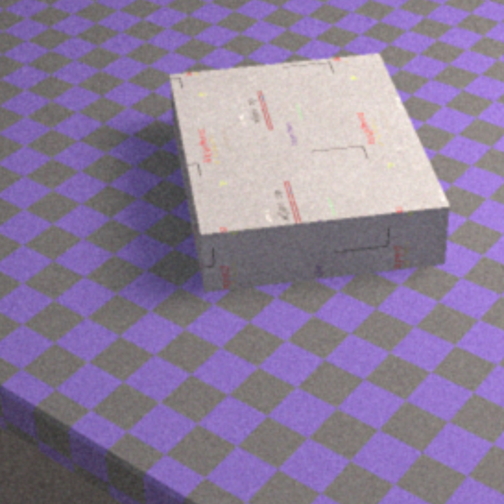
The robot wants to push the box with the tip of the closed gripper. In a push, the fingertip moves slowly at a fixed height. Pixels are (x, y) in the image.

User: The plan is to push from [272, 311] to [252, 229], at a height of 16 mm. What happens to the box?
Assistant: It slides, and turns clockwise by about 10° (seen from above).
